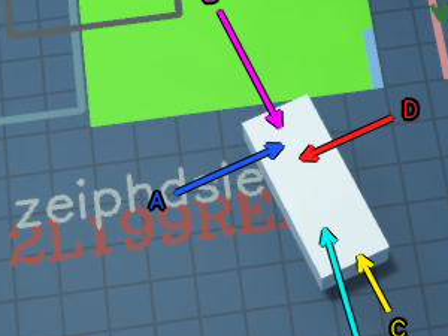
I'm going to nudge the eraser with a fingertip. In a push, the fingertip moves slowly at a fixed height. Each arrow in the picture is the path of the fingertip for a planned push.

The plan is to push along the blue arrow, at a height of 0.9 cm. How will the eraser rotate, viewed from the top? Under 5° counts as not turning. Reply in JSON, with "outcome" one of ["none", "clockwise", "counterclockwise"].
{"outcome": "clockwise"}
